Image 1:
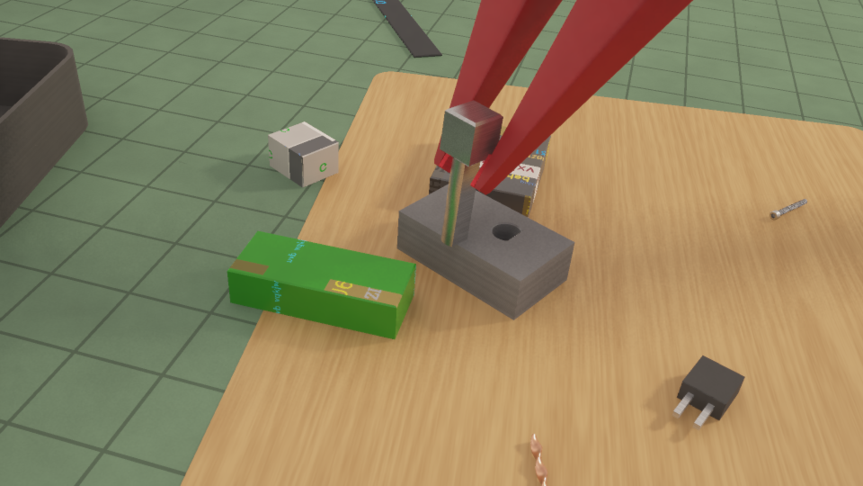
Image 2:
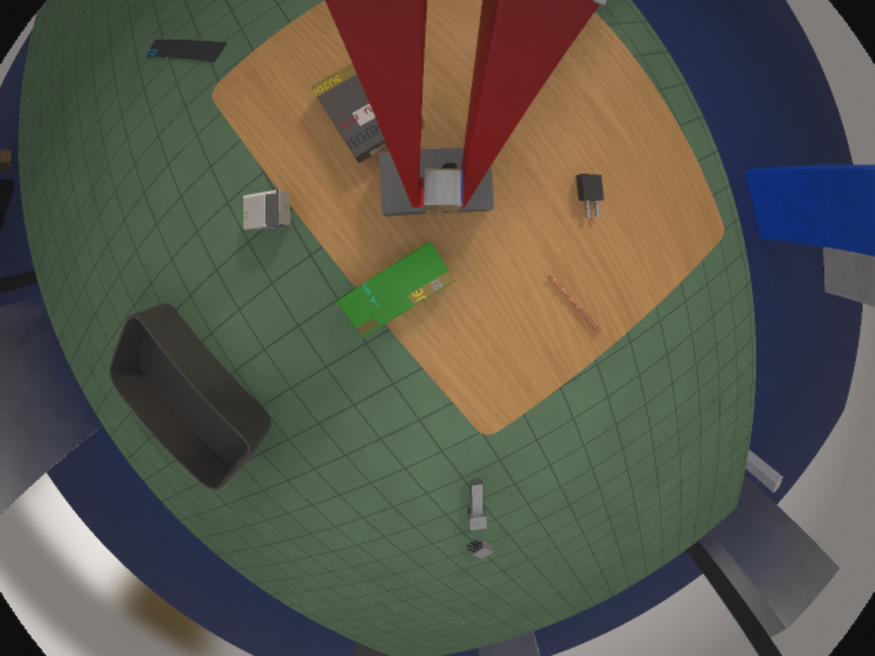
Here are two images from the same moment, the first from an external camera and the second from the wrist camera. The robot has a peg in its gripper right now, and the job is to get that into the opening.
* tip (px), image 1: (454, 239)
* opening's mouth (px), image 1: (507, 231)
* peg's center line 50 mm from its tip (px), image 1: (471, 133)
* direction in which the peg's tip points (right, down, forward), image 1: [-0.11, 0.81, 0.57]
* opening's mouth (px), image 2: (451, 172)
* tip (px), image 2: (434, 208)
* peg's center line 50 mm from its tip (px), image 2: (441, 190)
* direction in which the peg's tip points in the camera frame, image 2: [-0.08, -0.22, 0.97]
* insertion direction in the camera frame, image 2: [-0.06, -0.26, 0.96]
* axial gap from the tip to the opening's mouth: 0.4 mm
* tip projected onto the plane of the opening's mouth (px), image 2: (434, 208)
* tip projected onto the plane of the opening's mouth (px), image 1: (454, 240)
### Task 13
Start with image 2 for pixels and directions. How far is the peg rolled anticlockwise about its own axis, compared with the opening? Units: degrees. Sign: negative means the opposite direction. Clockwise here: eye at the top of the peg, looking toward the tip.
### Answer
-3
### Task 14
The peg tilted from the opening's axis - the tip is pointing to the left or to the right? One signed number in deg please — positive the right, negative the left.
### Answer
-1
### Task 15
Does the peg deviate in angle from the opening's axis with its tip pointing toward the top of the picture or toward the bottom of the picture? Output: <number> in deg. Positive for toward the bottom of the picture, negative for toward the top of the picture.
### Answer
3
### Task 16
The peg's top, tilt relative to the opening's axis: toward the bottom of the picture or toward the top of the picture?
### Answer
up
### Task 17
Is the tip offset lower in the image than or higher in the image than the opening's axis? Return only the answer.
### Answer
lower
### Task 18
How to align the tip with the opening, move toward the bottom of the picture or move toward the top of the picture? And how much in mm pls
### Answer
up, 22.5 mm
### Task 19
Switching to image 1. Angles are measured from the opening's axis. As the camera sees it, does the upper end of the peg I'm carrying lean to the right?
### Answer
Yes
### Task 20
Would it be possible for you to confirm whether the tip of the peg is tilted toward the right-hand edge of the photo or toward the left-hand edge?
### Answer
It is tilted toward the left-hand edge.
